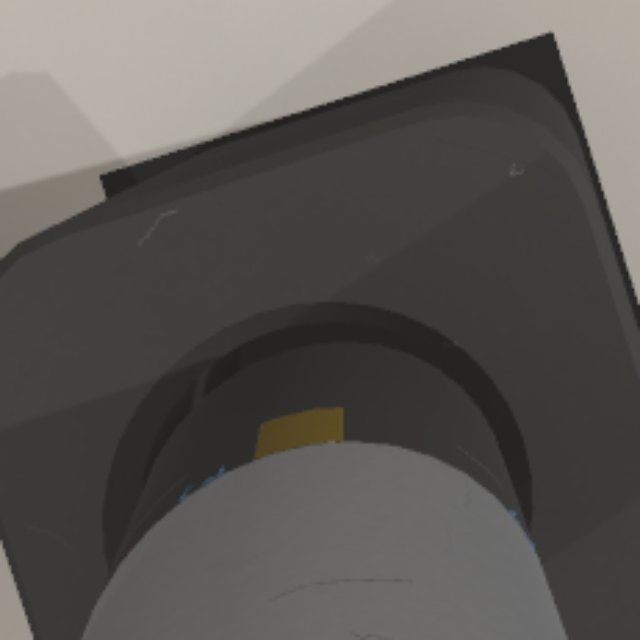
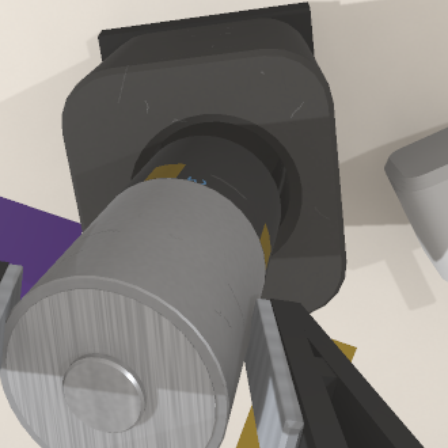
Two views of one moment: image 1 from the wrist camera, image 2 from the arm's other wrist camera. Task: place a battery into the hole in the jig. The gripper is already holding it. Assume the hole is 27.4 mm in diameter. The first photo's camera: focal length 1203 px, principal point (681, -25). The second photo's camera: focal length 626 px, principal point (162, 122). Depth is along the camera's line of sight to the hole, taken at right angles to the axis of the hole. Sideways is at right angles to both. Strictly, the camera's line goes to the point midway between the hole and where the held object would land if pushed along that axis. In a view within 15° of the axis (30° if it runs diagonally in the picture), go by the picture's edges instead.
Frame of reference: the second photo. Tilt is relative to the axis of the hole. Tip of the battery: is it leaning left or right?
Right.
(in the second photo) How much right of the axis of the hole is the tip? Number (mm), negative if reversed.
-1.0
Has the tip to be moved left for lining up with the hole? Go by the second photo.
No
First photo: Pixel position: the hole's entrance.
(322, 511)
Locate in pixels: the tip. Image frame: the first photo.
(329, 520)
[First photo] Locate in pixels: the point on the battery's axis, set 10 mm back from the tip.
(327, 583)
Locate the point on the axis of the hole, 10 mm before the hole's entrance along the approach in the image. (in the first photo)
(295, 575)
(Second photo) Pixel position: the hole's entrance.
(214, 196)
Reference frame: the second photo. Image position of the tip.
(207, 204)
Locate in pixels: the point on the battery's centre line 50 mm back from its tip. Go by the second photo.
(106, 389)
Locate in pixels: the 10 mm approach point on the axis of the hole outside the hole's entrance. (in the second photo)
(211, 220)
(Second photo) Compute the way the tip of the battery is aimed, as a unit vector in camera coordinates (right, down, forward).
[0.28, -0.27, 0.92]
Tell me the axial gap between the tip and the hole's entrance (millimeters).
2.9 mm
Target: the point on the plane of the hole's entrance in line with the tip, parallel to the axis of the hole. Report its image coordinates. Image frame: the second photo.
(208, 198)
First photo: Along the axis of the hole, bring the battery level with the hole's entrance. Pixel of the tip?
(335, 504)
